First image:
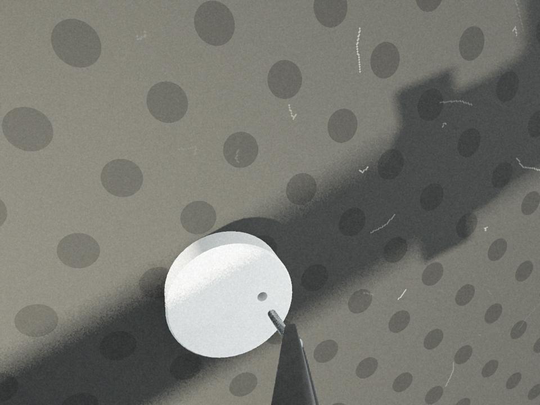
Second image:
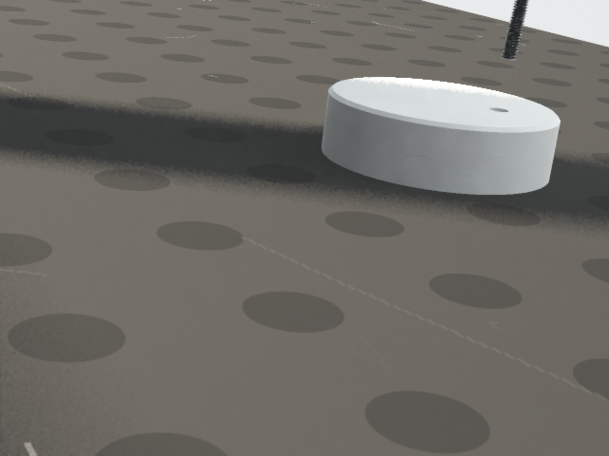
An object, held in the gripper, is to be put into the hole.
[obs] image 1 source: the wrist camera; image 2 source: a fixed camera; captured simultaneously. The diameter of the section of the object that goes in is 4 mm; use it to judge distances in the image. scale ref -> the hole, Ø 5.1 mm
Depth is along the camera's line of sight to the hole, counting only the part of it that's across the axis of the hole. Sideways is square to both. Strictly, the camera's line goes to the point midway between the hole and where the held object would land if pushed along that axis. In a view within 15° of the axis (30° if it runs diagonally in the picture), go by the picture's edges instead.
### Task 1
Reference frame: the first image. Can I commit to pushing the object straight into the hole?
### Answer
Not yet. Tilt the object's tail end 3 degrees left, pivoting on its tip. Then slide it straight in.
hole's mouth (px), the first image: (262, 296)
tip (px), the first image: (271, 312)
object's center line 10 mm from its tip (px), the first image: (279, 325)
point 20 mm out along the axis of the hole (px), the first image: (275, 321)
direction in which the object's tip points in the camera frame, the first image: [-0.35, -0.24, 0.90]
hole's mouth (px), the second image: (498, 109)
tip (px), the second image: (508, 58)
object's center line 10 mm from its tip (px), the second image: (517, 19)
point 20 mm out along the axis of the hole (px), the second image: (512, 32)
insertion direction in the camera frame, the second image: [-0.11, 0.94, 0.31]
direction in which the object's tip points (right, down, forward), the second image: [-0.17, 0.94, 0.30]
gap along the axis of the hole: 13.3 mm
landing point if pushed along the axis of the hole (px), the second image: (499, 110)
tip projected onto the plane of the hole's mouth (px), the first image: (262, 297)
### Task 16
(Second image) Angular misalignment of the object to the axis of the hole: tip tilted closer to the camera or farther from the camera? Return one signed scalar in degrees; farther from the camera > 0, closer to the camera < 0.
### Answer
-1
